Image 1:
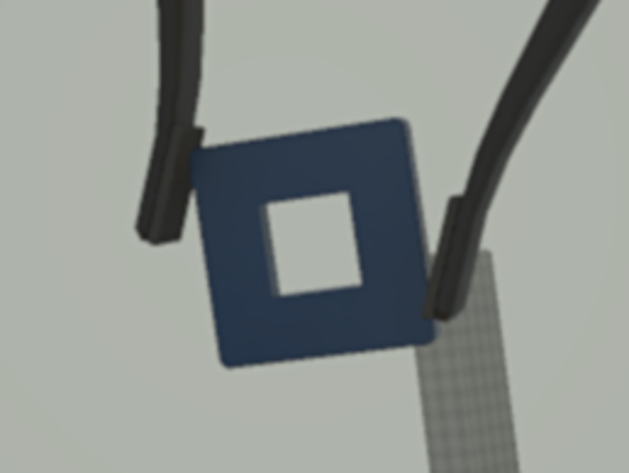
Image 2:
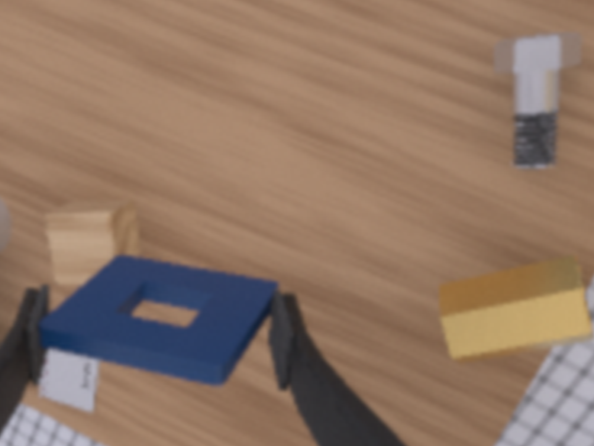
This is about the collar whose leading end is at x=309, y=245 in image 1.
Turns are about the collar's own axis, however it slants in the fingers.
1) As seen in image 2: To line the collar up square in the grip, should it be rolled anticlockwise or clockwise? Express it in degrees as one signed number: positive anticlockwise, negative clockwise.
22

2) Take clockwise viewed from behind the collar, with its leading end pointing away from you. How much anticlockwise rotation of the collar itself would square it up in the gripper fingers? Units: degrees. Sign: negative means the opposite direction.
22

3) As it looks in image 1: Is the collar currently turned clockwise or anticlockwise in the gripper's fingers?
Anticlockwise

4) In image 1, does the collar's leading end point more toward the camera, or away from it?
Toward

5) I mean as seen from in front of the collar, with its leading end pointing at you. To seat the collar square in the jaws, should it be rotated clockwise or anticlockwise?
Clockwise
